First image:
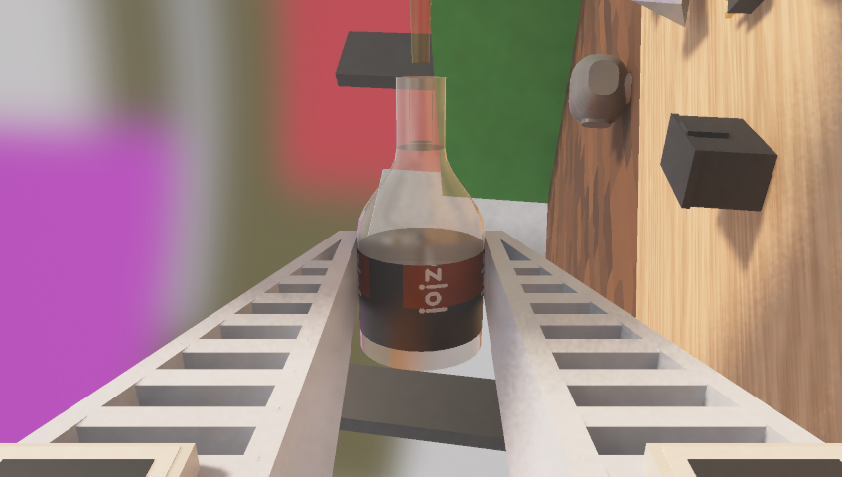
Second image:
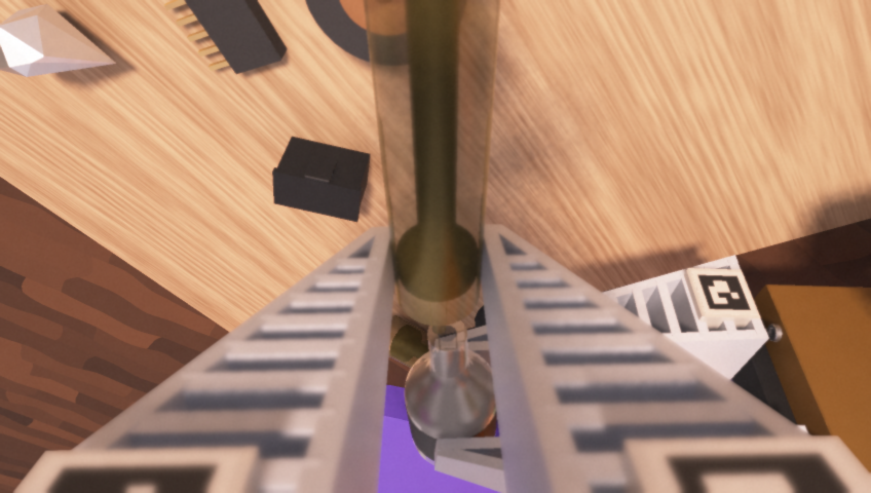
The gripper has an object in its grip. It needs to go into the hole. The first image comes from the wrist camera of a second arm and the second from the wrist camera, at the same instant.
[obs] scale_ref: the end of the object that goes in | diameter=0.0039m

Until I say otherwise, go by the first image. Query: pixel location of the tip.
(420, 62)

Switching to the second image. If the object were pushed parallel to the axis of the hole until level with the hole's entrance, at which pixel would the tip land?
(439, 334)

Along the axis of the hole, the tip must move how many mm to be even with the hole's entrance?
2.5 mm

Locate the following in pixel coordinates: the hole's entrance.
(447, 333)

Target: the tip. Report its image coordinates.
(438, 328)

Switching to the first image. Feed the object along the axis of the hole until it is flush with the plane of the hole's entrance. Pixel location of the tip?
(420, 76)

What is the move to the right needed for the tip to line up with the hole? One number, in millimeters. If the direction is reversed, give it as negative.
0.1

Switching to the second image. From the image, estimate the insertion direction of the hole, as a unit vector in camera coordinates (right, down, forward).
[0.05, 0.63, 0.77]

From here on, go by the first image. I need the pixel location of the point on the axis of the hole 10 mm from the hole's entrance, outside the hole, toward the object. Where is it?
(420, 18)

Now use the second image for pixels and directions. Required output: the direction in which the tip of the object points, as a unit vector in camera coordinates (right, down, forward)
[0.01, 0.63, 0.78]

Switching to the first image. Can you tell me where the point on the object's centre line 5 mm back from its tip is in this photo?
(420, 33)

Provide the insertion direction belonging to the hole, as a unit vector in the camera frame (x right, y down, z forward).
[0.00, 0.96, 0.29]

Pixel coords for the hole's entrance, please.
(420, 76)

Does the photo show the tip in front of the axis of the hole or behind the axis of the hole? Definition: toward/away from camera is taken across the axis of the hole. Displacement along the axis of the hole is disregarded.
behind

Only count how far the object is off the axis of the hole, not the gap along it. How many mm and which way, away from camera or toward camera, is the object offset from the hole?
1.9 mm away from the camera.

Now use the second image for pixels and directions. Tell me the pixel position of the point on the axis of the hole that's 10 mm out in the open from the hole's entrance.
(445, 309)

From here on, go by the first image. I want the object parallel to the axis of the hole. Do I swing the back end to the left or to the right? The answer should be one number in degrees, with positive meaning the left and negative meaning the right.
0
